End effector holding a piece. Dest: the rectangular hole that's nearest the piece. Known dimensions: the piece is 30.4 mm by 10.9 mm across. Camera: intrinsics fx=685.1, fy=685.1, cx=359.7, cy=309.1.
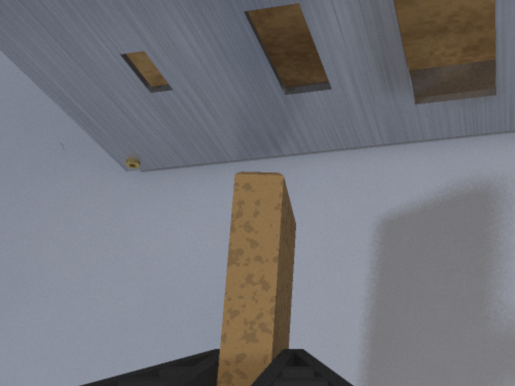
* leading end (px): [268, 196]
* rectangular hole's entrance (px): [291, 53]
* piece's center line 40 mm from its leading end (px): [257, 358]
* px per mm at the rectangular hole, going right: 3.9
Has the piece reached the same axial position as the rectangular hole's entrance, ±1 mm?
no
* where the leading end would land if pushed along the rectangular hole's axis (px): [274, 62]
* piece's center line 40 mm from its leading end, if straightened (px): [261, 355]
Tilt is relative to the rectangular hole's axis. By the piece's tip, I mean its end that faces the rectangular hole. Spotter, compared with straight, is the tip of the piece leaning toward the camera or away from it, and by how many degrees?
Toward the camera, 5°
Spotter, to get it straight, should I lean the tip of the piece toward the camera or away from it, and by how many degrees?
Away from the camera, 5°
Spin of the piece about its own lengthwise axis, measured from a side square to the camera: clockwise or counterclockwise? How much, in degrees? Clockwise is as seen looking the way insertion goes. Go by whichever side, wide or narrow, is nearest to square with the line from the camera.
counterclockwise, 9 degrees
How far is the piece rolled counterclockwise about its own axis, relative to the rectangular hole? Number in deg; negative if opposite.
-11
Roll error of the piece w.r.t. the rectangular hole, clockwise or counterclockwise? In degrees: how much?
clockwise, 11 degrees
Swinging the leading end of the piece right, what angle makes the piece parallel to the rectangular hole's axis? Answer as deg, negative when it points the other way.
-1
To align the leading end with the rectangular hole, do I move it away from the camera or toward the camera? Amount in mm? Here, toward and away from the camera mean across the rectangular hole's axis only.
toward, 4.3 mm
